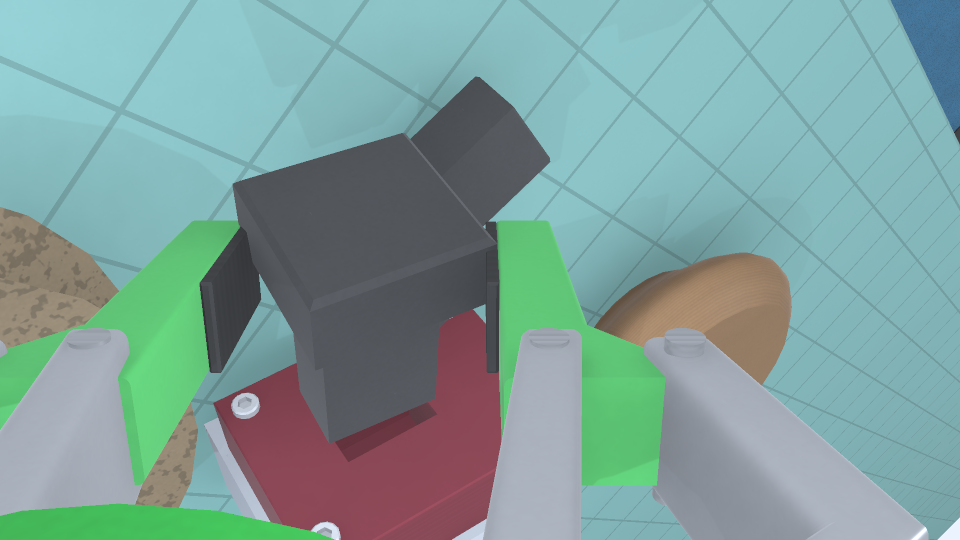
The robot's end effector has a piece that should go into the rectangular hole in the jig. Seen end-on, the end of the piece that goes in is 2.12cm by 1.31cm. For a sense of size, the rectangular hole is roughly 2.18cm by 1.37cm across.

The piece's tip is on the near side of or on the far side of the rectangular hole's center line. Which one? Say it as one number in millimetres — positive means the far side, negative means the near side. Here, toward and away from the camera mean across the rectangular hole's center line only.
-15.1
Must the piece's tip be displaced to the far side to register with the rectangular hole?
Yes
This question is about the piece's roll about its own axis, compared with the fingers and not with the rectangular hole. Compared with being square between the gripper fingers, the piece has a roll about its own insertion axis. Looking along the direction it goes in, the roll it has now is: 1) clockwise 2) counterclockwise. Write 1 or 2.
2
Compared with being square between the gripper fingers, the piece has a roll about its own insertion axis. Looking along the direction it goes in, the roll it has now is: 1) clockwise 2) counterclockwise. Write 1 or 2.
2
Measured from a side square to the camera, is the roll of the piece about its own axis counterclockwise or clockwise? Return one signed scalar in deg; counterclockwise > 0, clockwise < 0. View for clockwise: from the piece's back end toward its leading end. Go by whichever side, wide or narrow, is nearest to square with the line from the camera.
+24
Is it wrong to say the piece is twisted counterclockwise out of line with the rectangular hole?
Yes
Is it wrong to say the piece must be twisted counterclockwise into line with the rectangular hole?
No
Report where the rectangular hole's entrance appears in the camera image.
(377, 415)
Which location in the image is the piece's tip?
(367, 396)
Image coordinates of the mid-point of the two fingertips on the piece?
(371, 260)
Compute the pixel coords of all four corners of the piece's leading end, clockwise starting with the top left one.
(303, 393), (401, 354), (431, 399), (331, 442)
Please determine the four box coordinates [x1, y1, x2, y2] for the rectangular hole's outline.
[318, 372, 437, 462]
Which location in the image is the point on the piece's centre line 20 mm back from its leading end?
(365, 325)
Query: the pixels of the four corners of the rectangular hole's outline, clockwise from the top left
(318, 416), (405, 372), (437, 414), (348, 462)
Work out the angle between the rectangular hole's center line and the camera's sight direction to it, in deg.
36
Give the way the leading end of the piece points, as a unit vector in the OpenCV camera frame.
[-0.07, 0.70, 0.71]
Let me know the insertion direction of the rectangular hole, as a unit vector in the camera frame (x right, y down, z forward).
[0.00, 0.69, 0.72]
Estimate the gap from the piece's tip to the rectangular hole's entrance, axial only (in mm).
27.6
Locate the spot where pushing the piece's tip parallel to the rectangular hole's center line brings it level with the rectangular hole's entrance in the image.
(379, 476)
